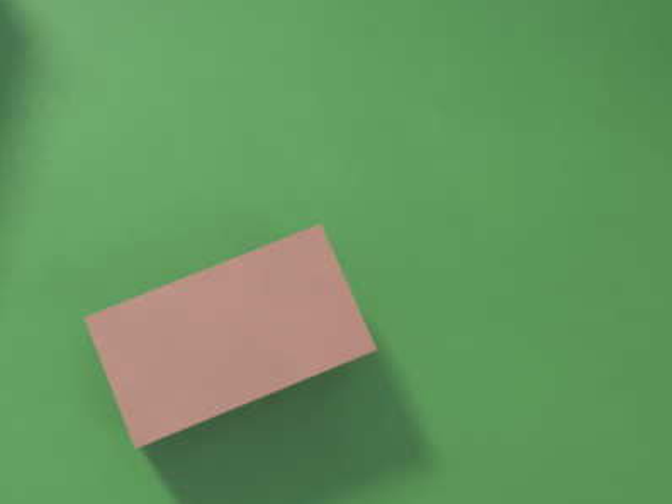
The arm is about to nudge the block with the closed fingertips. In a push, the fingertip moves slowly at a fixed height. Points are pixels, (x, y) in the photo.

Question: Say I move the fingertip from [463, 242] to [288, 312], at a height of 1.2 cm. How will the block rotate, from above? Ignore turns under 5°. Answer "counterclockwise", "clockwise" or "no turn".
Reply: no turn
